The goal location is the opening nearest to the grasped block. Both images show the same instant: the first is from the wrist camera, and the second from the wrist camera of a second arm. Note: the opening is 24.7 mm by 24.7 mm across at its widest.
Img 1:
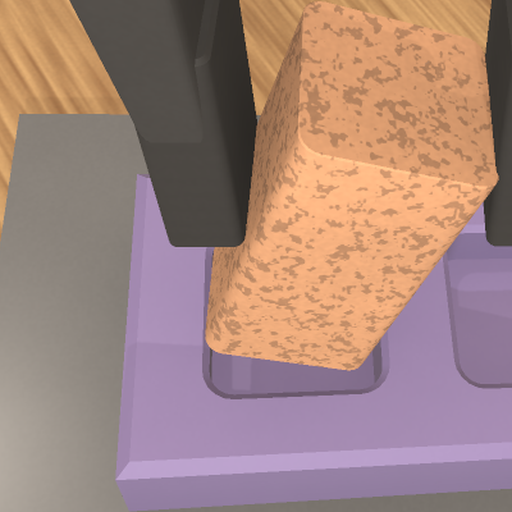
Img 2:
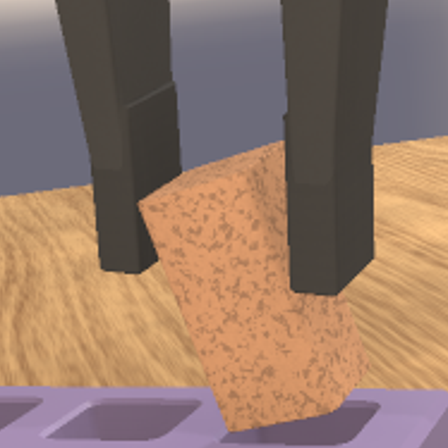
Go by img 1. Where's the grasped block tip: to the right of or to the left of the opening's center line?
left

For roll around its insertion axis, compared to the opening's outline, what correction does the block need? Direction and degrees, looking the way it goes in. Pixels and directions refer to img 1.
Counterclockwise 5°

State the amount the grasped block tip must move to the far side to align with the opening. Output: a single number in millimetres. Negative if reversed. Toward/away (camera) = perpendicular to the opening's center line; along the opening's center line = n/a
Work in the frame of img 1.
-0.6

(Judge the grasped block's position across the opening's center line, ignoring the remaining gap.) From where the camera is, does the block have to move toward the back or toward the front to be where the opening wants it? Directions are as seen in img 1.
front

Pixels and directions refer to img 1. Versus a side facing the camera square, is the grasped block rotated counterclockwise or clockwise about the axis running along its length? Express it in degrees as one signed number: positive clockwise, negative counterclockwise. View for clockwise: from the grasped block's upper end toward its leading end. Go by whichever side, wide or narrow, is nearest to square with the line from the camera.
-23

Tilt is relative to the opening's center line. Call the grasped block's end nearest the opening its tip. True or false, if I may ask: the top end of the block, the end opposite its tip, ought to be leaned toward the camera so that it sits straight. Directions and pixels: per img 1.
True

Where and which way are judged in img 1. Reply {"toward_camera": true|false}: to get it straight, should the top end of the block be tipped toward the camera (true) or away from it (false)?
{"toward_camera": true}

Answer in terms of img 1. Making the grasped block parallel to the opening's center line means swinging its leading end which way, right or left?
right

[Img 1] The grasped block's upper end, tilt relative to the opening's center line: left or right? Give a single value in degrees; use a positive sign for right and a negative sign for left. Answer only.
13
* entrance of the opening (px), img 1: [296, 307]
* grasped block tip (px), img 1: [289, 290]
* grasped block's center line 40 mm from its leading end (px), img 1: [383, 121]
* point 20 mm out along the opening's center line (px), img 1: [302, 248]
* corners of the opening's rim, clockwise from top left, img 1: [212, 233], [373, 231], [384, 386], [208, 393]
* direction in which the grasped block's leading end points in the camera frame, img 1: [-0.36, 0.60, 0.71]
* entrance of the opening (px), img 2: [297, 421]
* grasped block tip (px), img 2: [300, 398]
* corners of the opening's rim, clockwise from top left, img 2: [212, 441], [257, 401], [379, 402], [343, 444]
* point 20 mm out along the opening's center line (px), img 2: [287, 318]
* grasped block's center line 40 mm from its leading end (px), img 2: [223, 199]
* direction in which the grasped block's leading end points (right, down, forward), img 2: [0.37, 0.91, 0.17]
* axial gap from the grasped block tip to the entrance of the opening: 4.7 mm
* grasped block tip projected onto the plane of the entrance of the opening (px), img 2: [302, 422]
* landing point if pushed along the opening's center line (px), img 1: [287, 303]

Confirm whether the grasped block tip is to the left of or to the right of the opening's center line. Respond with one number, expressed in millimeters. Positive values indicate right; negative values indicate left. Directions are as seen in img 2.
0.9
